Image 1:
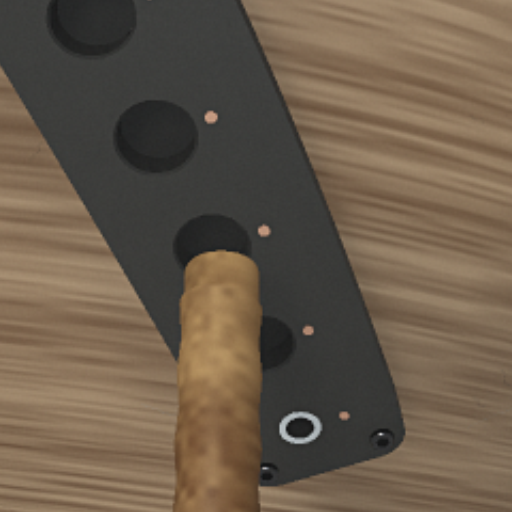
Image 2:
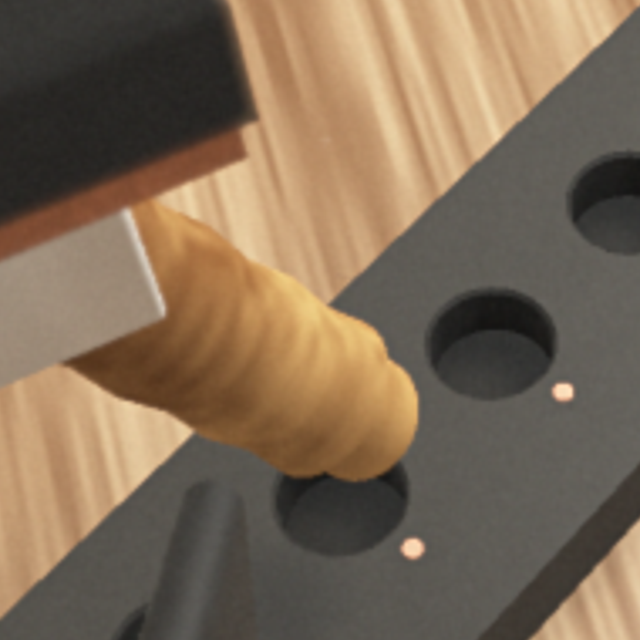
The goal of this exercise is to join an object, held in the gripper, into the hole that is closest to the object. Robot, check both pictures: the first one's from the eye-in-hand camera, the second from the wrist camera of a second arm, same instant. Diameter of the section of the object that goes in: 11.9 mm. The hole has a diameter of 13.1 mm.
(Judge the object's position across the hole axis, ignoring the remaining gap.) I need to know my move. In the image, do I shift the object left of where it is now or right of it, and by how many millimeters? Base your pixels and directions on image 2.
Left of it, 4.1 mm

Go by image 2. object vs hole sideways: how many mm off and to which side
4.1 mm, right

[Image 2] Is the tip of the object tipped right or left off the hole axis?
Right
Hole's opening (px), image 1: (212, 248)
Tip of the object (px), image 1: (222, 269)
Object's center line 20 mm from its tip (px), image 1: (219, 381)
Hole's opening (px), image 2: (340, 494)
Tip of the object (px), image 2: (366, 420)
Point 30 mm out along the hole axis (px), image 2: (296, 325)
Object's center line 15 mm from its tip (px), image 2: (273, 371)
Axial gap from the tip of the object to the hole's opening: 13.9 mm
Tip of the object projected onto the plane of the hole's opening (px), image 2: (381, 492)
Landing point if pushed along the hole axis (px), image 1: (222, 230)
